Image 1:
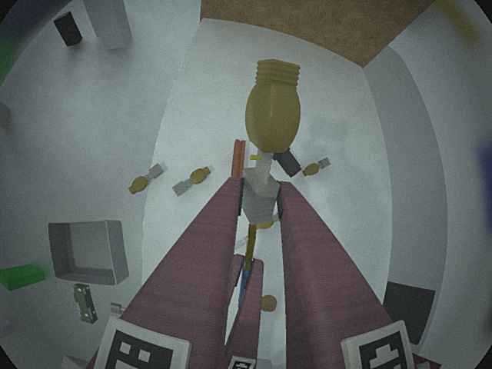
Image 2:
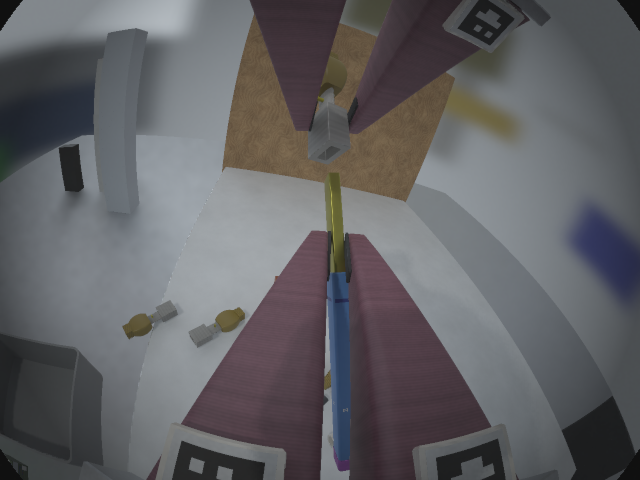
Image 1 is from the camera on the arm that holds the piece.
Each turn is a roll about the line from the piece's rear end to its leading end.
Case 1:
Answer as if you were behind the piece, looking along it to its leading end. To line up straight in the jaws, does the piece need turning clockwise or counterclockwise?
clockwise
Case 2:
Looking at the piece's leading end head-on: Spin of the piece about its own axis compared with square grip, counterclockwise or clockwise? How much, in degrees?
clockwise, 22.4 degrees
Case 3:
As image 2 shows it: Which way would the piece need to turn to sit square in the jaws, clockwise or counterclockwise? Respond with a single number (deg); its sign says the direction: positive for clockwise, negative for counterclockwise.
-22.4
